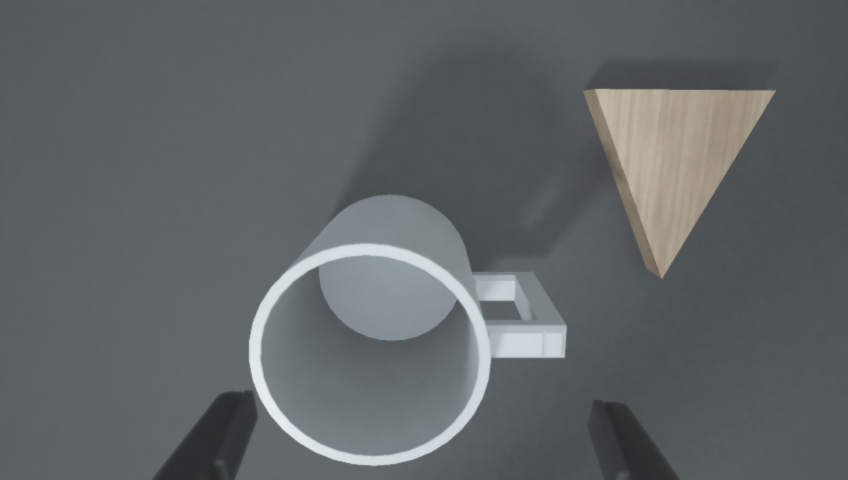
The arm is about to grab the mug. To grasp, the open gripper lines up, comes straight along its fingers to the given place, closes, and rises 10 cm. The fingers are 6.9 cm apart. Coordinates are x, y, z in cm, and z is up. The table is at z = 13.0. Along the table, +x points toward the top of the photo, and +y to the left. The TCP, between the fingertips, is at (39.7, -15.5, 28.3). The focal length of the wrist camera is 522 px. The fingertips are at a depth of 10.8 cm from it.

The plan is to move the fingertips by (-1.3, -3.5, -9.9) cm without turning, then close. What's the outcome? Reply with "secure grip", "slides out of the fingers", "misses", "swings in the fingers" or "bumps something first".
secure grip

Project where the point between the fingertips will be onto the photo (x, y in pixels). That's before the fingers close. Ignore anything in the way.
(515, 298)

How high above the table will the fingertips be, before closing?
5.3 cm

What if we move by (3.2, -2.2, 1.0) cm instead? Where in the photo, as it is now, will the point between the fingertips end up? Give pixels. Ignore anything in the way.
(550, 277)

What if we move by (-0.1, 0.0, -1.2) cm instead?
(423, 380)

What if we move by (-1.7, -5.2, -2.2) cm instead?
(626, 421)

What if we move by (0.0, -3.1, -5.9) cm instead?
(523, 305)

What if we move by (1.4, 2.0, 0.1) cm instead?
(321, 343)

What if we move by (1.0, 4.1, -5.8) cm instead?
(294, 275)
